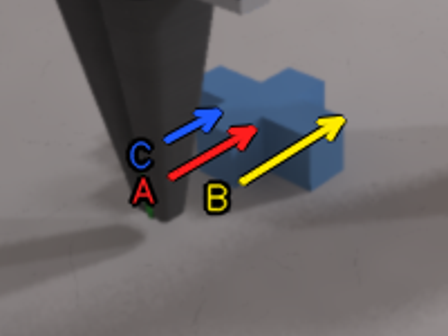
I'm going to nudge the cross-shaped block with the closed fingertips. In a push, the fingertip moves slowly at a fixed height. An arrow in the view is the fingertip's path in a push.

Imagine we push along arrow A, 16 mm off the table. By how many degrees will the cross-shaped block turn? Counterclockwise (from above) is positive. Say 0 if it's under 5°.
0

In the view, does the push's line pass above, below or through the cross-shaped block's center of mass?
Through it

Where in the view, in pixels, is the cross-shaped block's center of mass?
(263, 125)

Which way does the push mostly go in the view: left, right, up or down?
right

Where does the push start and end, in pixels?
From (171, 176) to (251, 130)
